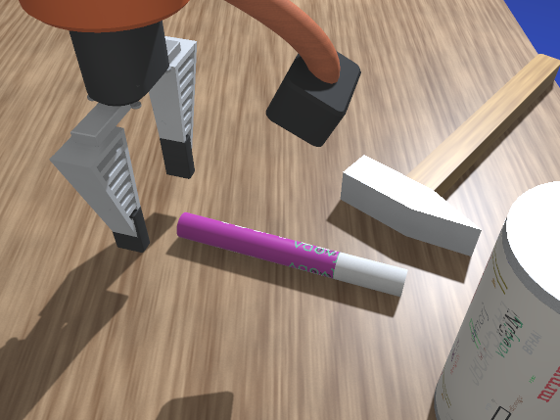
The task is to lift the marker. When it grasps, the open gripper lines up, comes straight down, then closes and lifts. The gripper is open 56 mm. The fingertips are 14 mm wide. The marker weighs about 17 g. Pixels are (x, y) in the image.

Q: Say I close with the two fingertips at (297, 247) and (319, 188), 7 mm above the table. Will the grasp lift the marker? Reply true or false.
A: false
